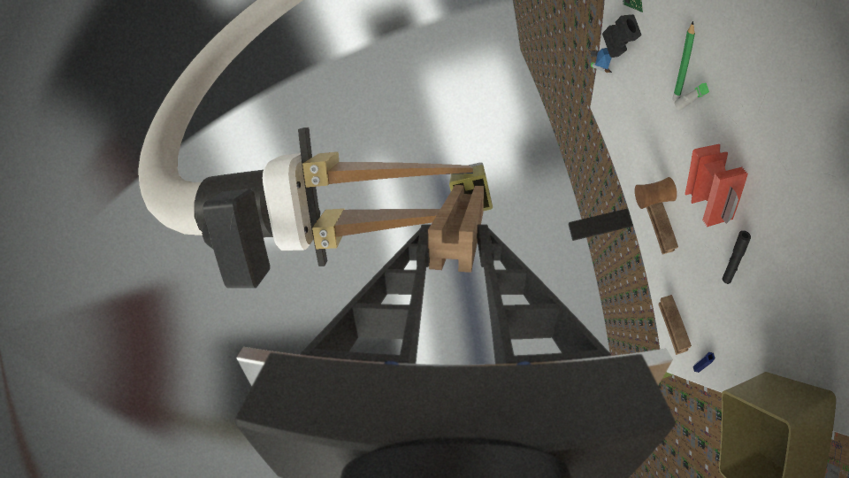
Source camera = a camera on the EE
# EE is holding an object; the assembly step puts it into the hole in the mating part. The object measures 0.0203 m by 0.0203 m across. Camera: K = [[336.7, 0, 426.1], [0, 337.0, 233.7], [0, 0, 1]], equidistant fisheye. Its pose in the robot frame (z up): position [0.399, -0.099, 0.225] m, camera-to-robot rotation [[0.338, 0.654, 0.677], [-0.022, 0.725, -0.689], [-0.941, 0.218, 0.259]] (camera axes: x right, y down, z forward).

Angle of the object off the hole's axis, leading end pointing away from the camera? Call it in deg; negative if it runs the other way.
+4
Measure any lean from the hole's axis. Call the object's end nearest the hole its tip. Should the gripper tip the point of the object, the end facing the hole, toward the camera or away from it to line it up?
Toward the camera
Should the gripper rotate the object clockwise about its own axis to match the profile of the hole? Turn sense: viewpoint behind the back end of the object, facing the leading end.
no
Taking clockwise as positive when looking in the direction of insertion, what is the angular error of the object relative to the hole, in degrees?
14°
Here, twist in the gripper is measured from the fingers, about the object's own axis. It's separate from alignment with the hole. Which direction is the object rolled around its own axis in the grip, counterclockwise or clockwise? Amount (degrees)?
0°
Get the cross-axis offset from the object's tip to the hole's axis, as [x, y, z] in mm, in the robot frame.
[-1.3, -0.6, -2.0]
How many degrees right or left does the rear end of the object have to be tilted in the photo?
6° right.
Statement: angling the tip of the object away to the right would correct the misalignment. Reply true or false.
false
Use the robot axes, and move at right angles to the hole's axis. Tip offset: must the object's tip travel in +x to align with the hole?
no
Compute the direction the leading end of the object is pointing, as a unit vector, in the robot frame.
[0.45, -0.89, -0.05]
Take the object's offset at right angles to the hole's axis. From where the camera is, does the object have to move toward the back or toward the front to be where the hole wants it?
front
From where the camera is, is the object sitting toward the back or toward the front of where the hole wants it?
back
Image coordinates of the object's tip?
[469, 199]
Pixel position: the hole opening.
[471, 196]
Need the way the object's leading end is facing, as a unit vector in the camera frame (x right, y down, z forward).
[0.22, -0.36, 0.91]
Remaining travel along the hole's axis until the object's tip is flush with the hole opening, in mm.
2 mm
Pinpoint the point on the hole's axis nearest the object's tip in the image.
[471, 196]
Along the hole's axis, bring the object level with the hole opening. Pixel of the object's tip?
[469, 198]
